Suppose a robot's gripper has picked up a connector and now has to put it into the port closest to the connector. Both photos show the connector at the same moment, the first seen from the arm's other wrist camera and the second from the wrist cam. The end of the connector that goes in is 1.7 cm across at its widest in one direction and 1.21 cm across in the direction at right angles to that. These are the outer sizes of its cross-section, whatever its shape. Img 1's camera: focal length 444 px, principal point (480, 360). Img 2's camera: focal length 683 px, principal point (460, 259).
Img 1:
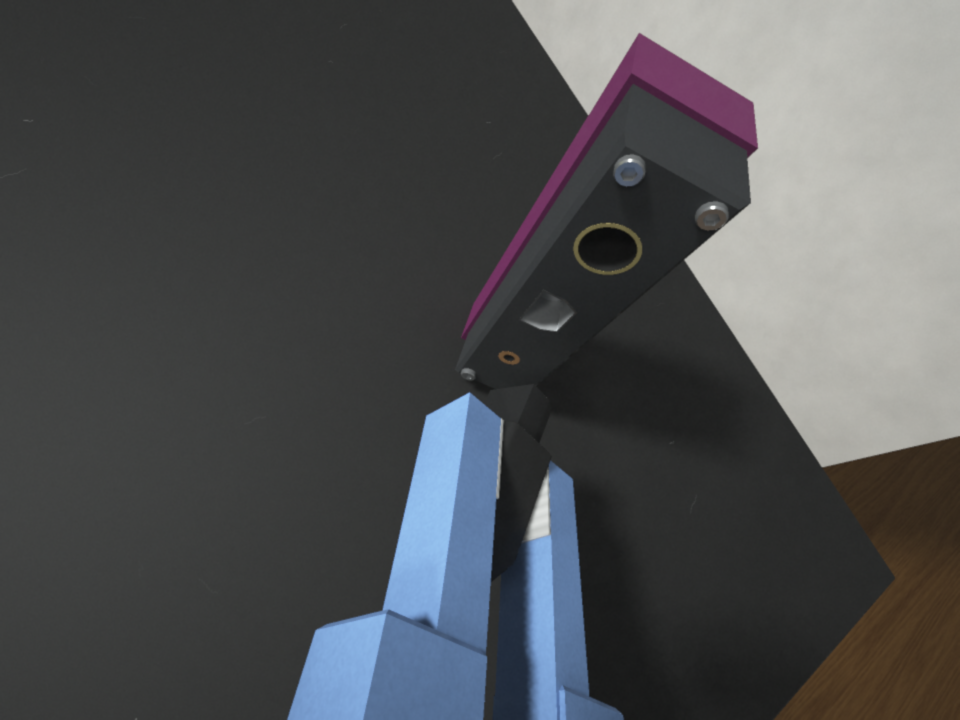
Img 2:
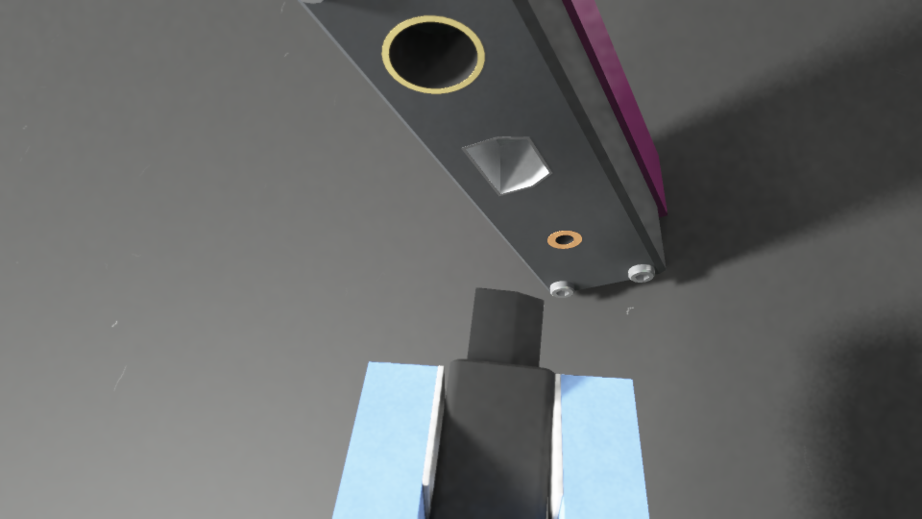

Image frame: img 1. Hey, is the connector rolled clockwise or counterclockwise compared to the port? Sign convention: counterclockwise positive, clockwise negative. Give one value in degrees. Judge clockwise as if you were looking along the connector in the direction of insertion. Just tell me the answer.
-25.8
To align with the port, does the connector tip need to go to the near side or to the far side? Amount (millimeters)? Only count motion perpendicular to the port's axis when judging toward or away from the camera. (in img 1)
0.0 mm
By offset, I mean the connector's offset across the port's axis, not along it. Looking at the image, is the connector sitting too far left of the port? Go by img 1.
Yes
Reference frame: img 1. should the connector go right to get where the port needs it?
yes
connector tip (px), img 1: (523, 399)
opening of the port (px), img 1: (548, 314)
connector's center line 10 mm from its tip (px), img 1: (511, 428)
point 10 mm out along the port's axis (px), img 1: (542, 338)
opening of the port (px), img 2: (510, 164)
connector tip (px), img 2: (508, 308)
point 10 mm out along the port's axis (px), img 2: (511, 204)
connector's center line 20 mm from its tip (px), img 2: (498, 415)
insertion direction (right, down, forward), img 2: [0.02, -0.87, 0.50]
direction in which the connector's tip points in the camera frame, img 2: [0.12, -0.90, 0.42]
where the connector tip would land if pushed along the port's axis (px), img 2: (506, 166)
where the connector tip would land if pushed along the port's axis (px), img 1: (545, 313)
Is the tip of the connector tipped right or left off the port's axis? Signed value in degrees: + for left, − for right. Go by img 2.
-6.2
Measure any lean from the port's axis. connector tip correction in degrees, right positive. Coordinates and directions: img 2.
-6.2
